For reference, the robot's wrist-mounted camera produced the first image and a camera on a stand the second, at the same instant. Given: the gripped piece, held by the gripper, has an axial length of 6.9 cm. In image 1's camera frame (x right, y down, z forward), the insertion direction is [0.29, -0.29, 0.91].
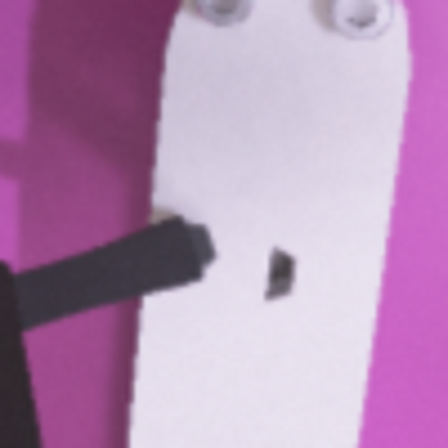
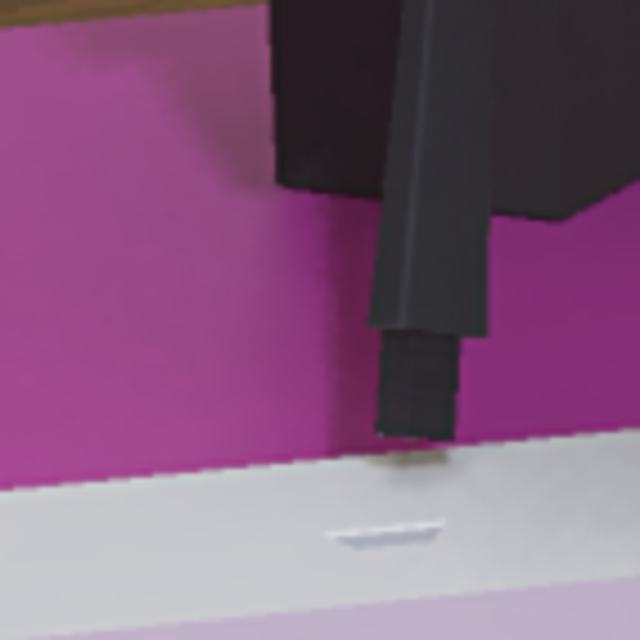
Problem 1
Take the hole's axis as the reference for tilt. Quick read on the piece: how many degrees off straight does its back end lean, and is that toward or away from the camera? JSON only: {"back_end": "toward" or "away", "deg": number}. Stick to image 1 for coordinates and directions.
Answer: {"back_end": "toward", "deg": 9}

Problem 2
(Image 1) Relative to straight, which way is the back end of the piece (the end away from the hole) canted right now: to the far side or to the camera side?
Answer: Camera side
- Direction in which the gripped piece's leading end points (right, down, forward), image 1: [0.59, -0.08, 0.81]

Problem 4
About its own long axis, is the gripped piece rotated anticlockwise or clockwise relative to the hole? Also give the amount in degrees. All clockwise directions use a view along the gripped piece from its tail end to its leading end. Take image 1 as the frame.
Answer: Anticlockwise, 30°

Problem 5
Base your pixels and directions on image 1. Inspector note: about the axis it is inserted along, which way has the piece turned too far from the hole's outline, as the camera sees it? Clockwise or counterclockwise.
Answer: counterclockwise
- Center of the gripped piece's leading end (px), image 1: (204,243)
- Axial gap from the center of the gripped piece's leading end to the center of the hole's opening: 2.9 mm
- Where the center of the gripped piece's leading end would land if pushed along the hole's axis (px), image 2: (422,485)
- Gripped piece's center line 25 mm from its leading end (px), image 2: (448,27)

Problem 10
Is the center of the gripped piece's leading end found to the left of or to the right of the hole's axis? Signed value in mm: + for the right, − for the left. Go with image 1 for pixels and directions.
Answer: -8.4

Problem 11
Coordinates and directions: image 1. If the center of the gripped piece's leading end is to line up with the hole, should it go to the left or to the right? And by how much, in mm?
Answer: Right, 8.4 mm
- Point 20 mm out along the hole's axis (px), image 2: (376,207)
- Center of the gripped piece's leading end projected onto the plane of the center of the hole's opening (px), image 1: (207,234)
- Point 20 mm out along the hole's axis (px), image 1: (270,349)
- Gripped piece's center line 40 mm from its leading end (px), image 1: (24,301)
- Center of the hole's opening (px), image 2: (389,536)
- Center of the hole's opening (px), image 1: (280,275)

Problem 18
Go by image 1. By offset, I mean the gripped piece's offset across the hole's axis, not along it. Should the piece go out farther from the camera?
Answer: Yes

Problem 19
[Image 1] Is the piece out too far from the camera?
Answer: No
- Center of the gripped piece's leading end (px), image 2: (421,439)
